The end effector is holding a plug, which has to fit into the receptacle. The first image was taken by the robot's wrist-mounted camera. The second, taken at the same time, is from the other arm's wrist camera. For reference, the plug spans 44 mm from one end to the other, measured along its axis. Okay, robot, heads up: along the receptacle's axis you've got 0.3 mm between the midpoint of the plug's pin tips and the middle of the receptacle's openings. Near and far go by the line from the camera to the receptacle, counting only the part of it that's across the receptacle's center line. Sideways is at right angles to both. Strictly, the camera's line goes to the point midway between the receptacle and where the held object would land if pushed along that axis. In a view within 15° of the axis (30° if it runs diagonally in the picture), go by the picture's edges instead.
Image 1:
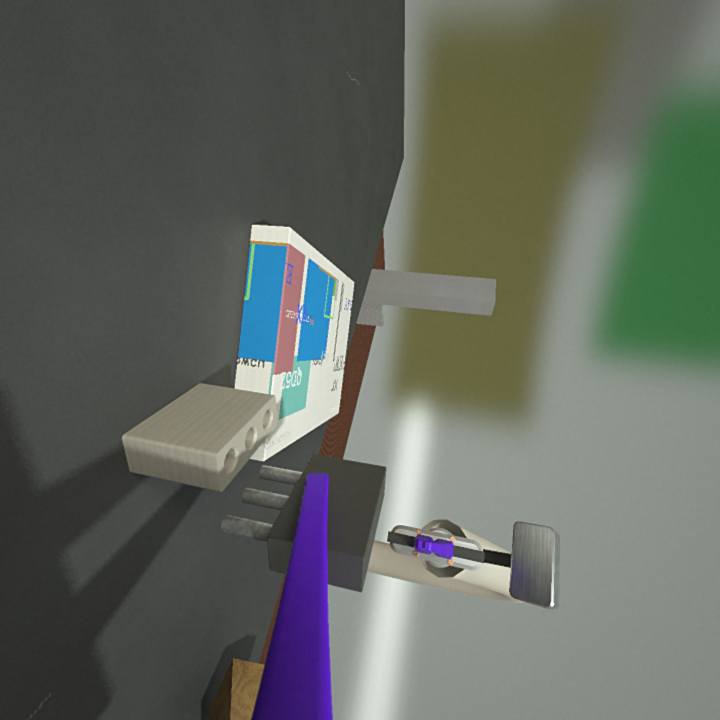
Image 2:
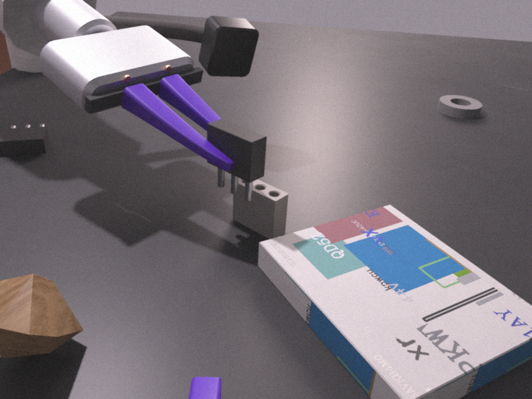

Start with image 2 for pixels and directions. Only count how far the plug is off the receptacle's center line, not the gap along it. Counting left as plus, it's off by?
16.9 mm
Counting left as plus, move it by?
-16.9 mm
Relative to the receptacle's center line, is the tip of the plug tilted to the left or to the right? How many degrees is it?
1 degree left
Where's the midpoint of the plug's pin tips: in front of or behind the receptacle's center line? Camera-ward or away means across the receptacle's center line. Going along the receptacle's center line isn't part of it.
in front
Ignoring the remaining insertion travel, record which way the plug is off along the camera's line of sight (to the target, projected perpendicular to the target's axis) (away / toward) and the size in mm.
Toward, 8.7 mm
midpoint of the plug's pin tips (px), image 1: (245,495)
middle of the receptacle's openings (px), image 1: (251,437)
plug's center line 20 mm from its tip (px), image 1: (303,506)
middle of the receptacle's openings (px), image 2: (260,187)
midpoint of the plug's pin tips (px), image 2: (234,192)
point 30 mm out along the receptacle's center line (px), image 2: (262,145)
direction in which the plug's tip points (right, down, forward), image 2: [-0.06, 0.86, 0.51]
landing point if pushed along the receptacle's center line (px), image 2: (234,192)
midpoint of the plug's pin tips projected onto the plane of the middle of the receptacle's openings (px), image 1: (244,495)
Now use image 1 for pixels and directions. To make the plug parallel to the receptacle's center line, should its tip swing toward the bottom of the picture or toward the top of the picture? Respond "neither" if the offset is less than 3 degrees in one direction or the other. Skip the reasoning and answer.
neither
